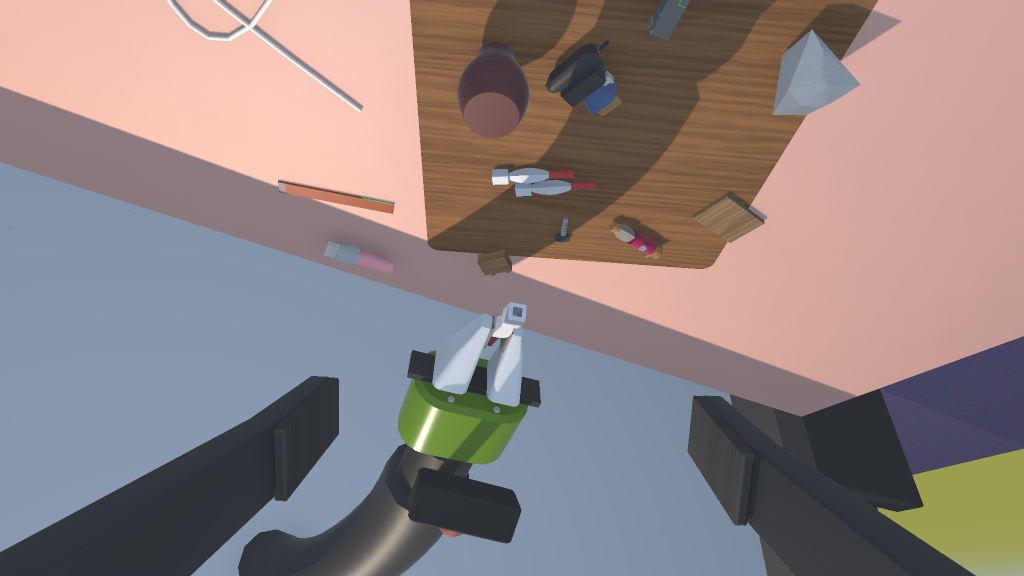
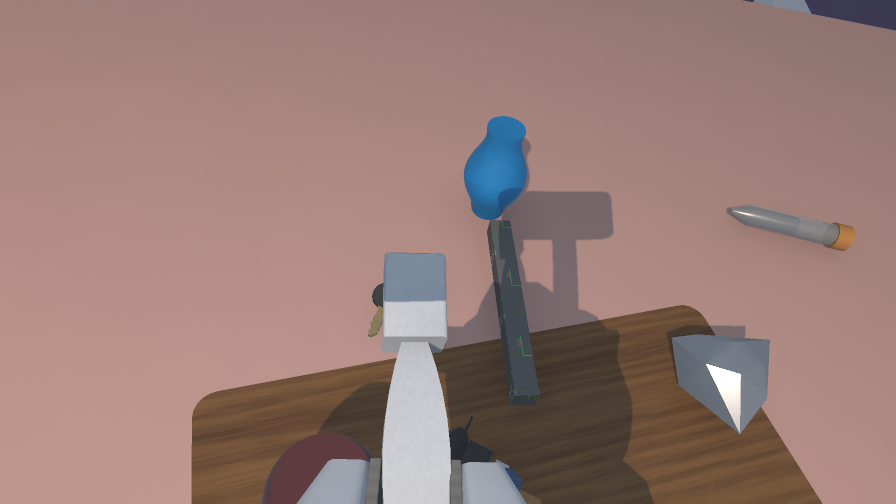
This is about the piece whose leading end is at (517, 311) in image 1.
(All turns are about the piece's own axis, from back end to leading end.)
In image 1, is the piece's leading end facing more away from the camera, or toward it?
toward

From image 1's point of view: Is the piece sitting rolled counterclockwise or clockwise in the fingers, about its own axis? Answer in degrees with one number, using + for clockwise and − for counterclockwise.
-4
